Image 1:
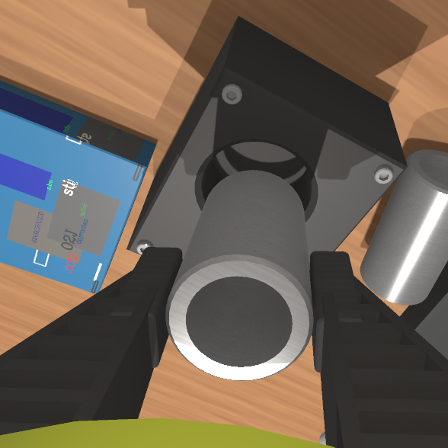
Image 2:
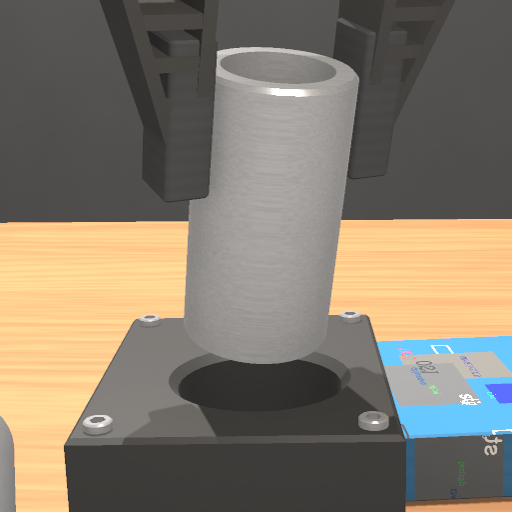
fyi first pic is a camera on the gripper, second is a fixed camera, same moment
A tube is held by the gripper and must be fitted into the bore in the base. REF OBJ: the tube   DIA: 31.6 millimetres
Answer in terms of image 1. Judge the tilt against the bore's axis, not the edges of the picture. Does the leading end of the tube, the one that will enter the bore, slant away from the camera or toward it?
away
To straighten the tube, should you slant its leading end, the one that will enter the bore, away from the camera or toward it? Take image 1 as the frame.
toward
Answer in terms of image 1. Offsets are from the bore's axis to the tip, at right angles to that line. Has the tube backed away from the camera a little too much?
Yes
